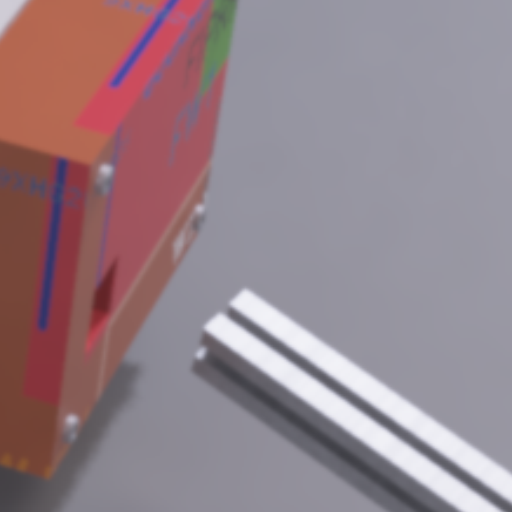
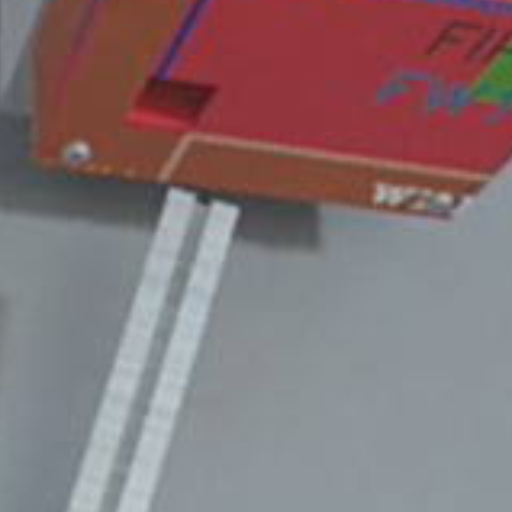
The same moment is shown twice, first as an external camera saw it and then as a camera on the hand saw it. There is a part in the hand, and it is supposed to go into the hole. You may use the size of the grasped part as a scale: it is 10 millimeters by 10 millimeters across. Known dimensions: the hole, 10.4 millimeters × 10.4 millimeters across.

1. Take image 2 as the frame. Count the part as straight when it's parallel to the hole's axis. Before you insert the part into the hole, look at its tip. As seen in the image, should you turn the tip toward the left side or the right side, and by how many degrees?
The left side, 18 degrees
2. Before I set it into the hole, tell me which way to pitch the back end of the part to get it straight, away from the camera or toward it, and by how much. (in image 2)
Toward the camera by 6°
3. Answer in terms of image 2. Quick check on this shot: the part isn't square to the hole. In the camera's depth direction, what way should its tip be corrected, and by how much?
Away from the camera, 6°
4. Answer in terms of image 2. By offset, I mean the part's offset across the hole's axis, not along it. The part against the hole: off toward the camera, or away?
away
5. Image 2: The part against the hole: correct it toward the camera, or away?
toward the camera
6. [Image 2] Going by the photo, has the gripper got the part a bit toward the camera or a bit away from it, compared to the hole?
A bit away from the camera, 3.5 mm.
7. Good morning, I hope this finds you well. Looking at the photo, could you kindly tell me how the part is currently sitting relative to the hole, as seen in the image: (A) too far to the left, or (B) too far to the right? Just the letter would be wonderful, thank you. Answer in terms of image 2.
B
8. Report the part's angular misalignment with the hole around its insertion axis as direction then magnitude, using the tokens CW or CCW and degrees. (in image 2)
CCW 12
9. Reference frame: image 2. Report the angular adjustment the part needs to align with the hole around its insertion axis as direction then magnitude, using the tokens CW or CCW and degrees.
CW 12
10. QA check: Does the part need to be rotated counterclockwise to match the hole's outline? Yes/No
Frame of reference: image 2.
No
